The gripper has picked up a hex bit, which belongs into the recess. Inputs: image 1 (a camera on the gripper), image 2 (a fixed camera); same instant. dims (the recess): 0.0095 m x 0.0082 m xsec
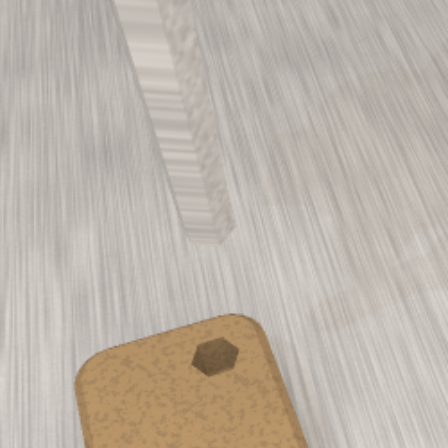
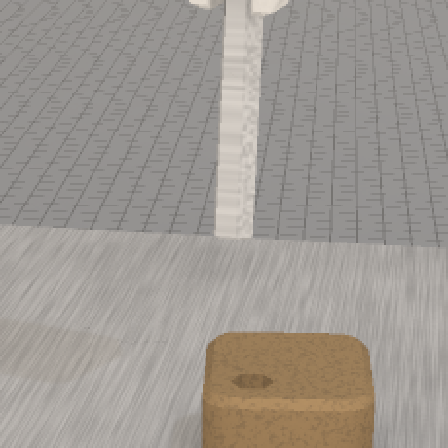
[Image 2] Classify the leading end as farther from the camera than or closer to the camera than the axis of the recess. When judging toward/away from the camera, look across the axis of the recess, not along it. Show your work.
Image 2: leading end at [232, 237], recess at [252, 381]
Image 1: leading end at [208, 227], recess at [215, 356]
Let g be the gap along the axis, d the offset away from image 2's camera, and s the offset to the right in image 2
s ≈ -4.6 mm
In image 2 it looks 29.6 mm out along the axis: 0.92 g + 0.38 d = 29.6
In image 1 it looks 20.6 mm out along the axis: 0.6 g - 0.8 d - 0.04 s = 20.6
Solving: g = 32.6 mm, d = -1.1 mm
Final answer: closer

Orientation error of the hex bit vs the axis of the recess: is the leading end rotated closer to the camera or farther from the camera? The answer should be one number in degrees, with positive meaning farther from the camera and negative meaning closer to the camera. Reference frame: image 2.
-12

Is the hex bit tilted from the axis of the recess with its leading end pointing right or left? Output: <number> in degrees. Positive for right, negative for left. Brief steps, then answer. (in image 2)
Leading end at [232, 237]
30 mm back along its center line: [239, 91]
If it were straight, that would be at [234, 94]
The difference has a component of 4.8 px right
At about 4.95 px/mm, that's 4.8 / 4.95 = 1.0 mm
Its top leans asin(1.0 / 30) = 2° that way, so its leading end points left
Final answer: -2

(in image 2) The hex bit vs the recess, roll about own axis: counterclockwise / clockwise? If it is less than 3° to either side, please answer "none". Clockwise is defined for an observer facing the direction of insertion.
clockwise
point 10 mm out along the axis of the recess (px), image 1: [206, 325]
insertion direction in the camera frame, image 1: [-0.03, 0.63, 0.78]
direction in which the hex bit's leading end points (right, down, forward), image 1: [-0.08, 0.45, 0.89]
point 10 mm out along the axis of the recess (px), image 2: [253, 338]
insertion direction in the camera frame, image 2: [-0.02, 0.92, 0.38]
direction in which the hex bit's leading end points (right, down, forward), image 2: [-0.05, 0.98, 0.18]
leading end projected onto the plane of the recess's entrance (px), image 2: [230, 383]
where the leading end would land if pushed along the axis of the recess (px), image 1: [236, 344]
